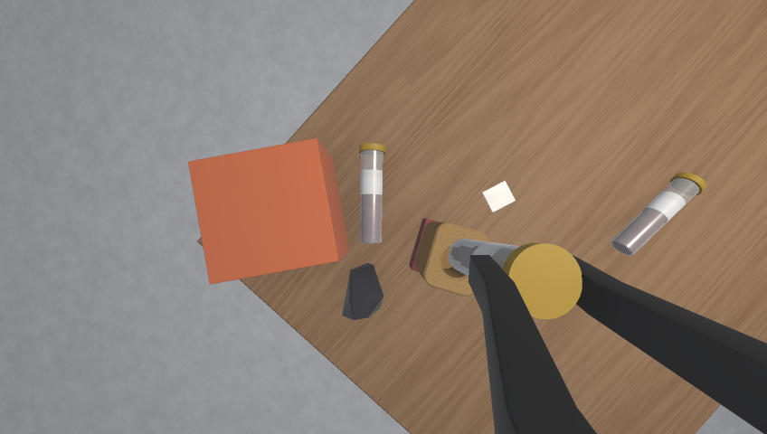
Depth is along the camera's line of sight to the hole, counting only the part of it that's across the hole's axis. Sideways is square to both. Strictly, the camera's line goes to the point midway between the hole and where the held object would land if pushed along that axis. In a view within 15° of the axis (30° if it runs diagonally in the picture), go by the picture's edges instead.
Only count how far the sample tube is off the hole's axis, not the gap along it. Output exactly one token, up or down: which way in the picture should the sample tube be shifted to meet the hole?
down

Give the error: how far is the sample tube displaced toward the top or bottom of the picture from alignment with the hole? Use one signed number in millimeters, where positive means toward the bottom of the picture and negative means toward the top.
-8 mm

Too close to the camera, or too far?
Too close.

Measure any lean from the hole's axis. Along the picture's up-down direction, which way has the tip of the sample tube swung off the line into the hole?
Downward

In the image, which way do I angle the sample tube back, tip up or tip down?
Tip up

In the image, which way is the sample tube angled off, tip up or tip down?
Tip down
